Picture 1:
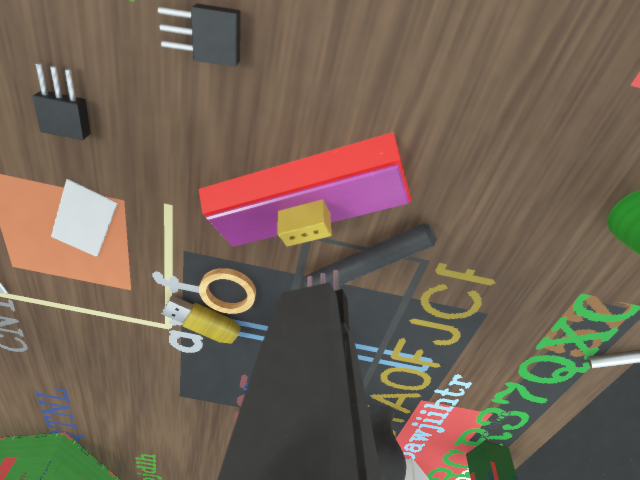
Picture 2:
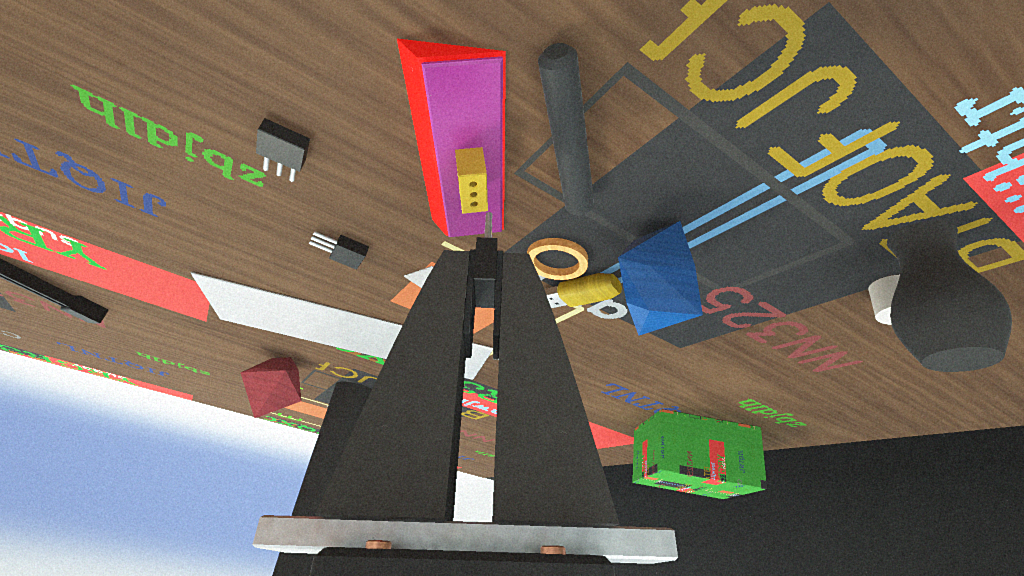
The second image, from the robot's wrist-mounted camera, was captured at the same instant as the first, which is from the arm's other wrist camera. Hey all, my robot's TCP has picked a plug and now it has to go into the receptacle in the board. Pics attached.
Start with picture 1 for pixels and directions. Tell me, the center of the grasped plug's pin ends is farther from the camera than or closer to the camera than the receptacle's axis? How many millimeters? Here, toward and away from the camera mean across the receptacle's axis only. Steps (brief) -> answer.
Picture 1: leading end at (322, 274), receptacle at (304, 235)
Picture 2: leading end at (489, 224), receptacle at (473, 195)
Let g be the gap along the axis, d the offset away from picture 1's camera, and s the offset to the right in picture 1
s ≈ 6.6 mm
In picture 1 it looks 14.8 mm out along the axis: 0.8 g + 0.59 d - 0.01 s = 14.8
In picture 2 it looks 3.4 mm across the axis (right is positive): 0.93 d + 0.38 s = 3.4
Solving: g = 17.9 mm, d = 1.0 mm
=> 1.0 mm farther
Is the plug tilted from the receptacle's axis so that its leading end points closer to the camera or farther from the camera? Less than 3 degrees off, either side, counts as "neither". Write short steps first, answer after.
If it were straight, the plug would be seen about 59° from end-on
It's seen about 49° from end-on
Its tail end leans 59 - 49 = 10° closer to the camera, so its leading end points farther from the camera
=> Farther
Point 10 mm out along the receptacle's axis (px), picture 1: (305, 256)
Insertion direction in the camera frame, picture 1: [-0.03, -0.81, 0.59]
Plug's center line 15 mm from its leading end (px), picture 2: (486, 264)
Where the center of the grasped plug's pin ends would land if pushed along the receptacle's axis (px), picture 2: (482, 182)
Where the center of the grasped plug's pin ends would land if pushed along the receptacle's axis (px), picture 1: (321, 236)
